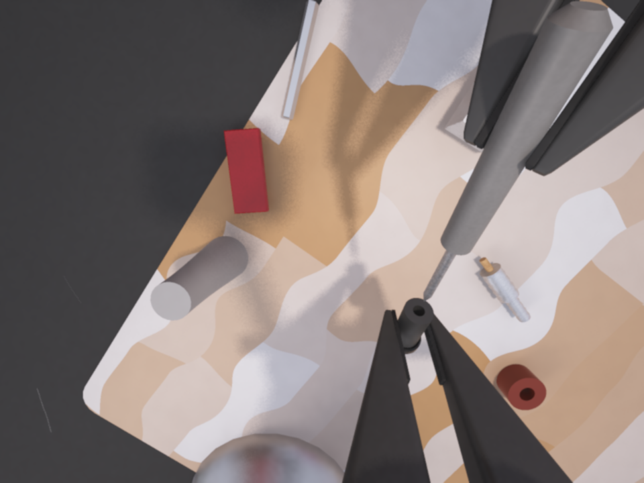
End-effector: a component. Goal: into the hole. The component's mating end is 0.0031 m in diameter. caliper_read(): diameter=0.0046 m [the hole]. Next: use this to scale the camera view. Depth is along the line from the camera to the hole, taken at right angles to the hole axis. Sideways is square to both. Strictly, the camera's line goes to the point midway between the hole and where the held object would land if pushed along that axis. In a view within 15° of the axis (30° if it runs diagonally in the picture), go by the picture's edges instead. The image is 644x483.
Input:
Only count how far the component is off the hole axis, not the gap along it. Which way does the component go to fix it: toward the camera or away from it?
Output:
Toward the camera, 0.7 mm.

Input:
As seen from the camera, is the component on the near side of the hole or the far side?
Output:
far
